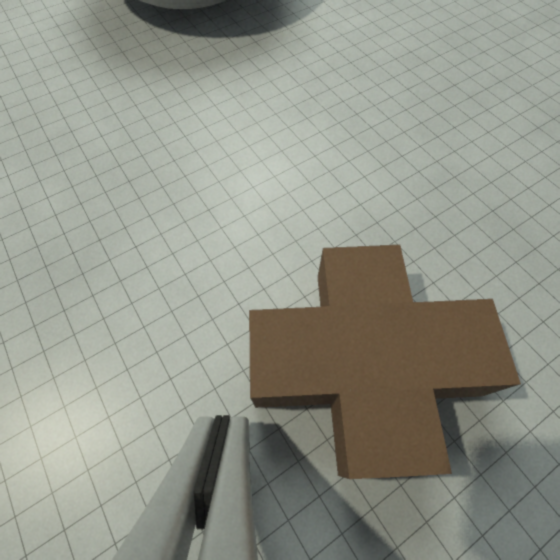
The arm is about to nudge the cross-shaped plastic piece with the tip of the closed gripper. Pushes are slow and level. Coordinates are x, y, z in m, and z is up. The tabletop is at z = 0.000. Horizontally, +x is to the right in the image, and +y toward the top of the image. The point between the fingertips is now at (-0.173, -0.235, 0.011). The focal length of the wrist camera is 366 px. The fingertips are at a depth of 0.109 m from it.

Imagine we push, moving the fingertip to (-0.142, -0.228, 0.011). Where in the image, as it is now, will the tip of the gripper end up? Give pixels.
(326, 404)

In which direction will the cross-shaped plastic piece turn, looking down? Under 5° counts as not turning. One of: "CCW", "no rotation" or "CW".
no rotation

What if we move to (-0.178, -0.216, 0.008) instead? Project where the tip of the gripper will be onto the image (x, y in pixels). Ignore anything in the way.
(214, 367)

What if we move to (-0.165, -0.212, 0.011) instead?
(253, 354)

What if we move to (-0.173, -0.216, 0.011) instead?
(227, 365)
